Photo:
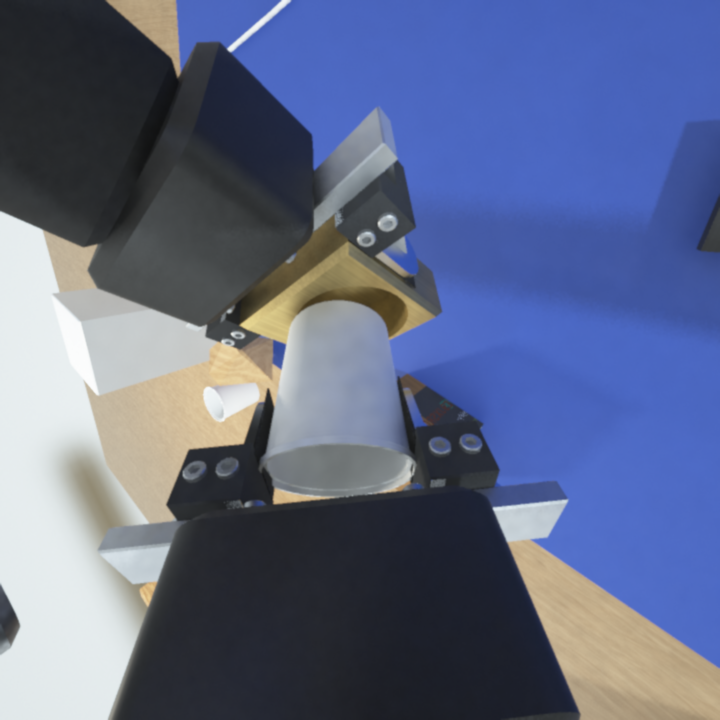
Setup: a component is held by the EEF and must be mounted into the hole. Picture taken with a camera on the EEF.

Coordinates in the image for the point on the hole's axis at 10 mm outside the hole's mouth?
[354, 343]
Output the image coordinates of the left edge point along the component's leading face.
[290, 339]
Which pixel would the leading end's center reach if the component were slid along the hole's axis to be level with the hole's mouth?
[337, 323]
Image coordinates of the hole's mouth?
[352, 321]
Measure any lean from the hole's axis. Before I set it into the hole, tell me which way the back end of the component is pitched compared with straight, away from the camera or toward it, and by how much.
Toward the camera by 11°
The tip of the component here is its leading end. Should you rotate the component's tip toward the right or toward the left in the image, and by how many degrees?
Toward the left, 3°
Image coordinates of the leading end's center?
[338, 336]
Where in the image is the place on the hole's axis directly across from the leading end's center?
[354, 334]
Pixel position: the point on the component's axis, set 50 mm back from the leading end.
[338, 457]
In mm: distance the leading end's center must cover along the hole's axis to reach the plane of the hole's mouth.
6 mm
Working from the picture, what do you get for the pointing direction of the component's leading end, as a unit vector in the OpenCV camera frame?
[-0.04, -0.79, 0.61]
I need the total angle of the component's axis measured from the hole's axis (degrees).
12 degrees
